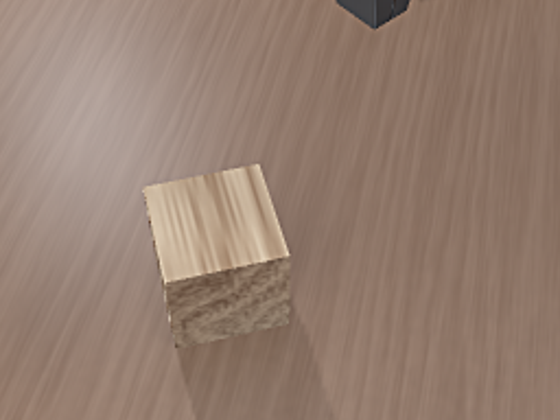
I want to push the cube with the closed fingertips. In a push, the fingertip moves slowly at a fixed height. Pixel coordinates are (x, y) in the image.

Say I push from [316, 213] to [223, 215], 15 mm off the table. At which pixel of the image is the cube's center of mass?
[217, 256]

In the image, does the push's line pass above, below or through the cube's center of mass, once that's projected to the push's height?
Above it

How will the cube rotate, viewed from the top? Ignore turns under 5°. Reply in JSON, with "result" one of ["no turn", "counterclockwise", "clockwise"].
{"result": "counterclockwise"}
